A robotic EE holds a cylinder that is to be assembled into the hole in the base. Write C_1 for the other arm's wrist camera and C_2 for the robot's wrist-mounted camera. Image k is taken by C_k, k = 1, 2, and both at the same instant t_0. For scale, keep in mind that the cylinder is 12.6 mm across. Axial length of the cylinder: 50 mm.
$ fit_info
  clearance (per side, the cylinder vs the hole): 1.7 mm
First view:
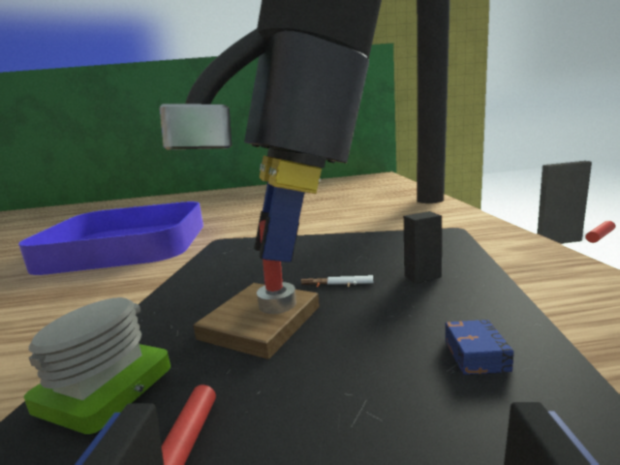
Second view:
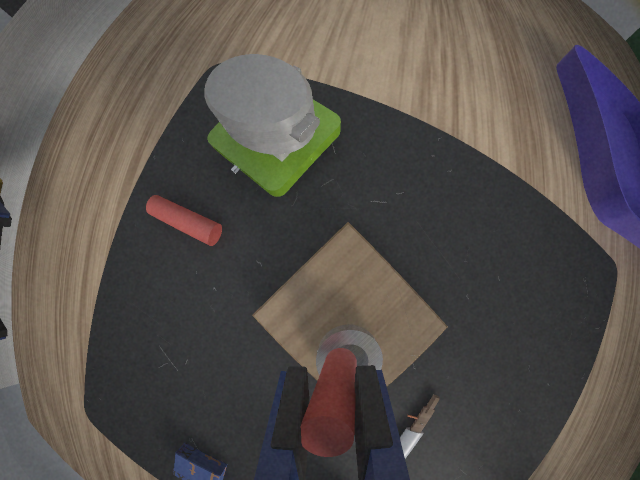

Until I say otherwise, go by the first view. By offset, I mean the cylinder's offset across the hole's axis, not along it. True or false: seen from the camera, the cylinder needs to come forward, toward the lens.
False

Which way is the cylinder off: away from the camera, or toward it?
toward

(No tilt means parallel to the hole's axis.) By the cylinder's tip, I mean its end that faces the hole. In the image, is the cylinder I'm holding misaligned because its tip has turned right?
No

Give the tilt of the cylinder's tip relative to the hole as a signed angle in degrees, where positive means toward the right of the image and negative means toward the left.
-2°

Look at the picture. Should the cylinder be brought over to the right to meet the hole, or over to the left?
right

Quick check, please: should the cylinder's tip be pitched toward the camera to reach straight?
Yes

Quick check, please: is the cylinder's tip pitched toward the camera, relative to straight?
No
